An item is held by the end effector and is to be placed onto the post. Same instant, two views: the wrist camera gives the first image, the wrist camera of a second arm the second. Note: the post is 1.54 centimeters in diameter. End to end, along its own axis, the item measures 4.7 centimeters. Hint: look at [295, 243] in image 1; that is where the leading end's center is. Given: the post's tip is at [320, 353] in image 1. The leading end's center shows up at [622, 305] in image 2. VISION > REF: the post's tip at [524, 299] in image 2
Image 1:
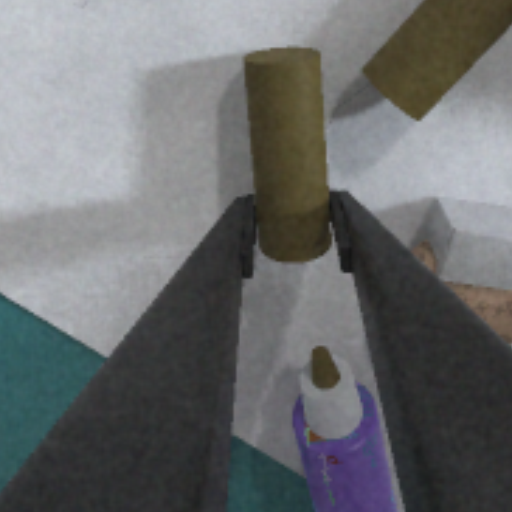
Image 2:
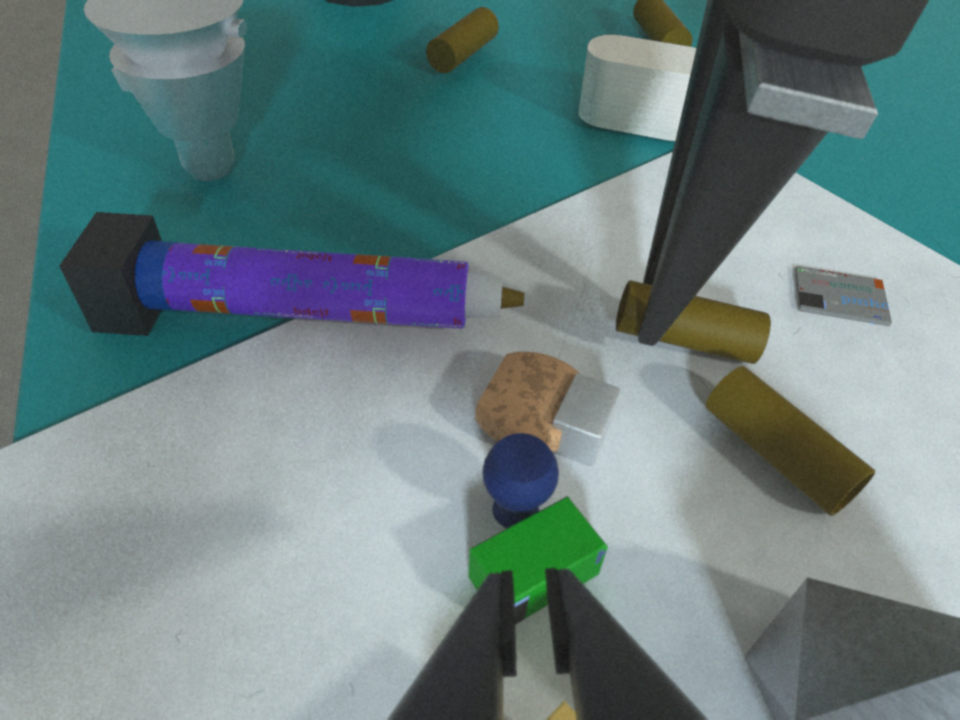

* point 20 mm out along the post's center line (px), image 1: [305, 288]
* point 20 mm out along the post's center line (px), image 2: [583, 303]
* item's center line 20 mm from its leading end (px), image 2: [680, 319]
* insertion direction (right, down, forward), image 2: [-1.00, -0.07, 0.02]
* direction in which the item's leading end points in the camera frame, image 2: [-0.97, -0.24, 0.03]
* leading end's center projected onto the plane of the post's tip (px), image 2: [524, 299]
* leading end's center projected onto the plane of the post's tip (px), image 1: [320, 353]
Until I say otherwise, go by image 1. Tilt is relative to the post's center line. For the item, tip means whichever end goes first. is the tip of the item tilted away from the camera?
no
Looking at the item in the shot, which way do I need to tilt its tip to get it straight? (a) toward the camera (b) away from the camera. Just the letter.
b
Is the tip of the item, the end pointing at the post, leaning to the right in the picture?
No
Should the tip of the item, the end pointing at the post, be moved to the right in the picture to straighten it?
Yes
